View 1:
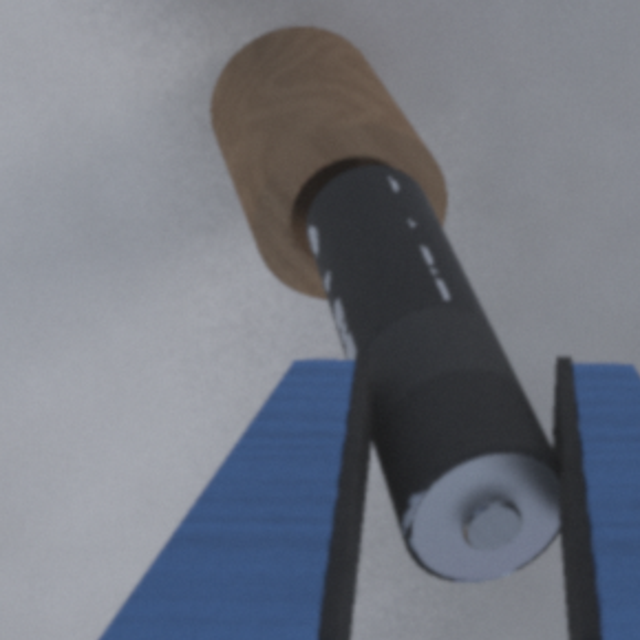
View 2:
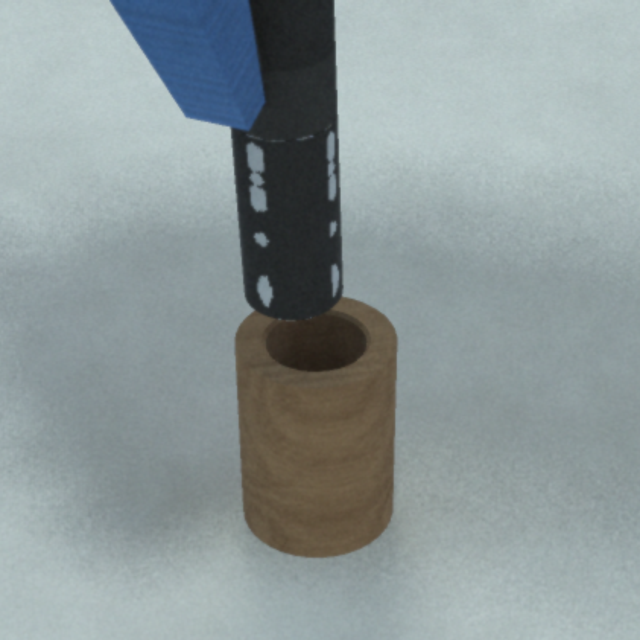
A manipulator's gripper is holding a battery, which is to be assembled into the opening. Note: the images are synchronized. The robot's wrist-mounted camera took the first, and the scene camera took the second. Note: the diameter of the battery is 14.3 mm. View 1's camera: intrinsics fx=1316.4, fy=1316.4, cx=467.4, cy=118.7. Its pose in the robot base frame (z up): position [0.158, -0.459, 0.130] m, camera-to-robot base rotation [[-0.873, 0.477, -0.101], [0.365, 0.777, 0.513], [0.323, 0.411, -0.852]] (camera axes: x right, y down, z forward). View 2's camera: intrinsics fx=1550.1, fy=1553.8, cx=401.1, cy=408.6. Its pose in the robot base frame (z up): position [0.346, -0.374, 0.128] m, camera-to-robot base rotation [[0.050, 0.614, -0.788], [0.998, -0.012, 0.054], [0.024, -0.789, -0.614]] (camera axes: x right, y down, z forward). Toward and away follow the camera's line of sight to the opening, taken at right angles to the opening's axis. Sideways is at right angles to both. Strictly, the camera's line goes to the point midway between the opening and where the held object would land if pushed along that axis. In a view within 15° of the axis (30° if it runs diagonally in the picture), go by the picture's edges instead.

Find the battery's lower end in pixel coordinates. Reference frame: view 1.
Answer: (368, 219)
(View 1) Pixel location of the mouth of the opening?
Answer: (353, 215)
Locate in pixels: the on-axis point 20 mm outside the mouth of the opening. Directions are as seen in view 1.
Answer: (399, 303)
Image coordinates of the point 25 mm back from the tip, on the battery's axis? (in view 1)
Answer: (418, 343)
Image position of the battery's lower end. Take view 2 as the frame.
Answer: (294, 292)
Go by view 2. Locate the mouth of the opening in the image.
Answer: (316, 339)
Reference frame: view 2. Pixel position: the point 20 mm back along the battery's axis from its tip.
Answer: (287, 174)
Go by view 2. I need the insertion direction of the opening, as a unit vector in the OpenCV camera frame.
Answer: [-0.02, 0.79, 0.61]
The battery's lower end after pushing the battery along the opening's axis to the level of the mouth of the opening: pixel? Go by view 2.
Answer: (294, 334)
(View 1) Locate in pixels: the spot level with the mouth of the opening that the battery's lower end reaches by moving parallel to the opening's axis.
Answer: (352, 190)
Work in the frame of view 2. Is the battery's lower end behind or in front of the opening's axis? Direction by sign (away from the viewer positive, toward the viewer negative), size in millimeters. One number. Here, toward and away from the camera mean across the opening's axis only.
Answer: 1
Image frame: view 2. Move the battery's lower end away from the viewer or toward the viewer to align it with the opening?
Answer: toward
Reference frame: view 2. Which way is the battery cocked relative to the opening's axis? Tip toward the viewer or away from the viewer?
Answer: away
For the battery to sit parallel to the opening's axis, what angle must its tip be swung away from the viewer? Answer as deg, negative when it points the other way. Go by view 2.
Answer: -3
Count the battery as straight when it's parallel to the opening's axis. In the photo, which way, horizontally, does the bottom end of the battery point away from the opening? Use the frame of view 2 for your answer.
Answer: Right
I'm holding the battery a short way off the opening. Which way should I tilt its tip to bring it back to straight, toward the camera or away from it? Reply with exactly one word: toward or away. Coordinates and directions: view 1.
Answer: toward
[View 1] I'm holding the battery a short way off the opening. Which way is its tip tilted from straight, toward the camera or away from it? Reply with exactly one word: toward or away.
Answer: away
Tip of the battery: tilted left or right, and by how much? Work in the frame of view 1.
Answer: Right by 3°
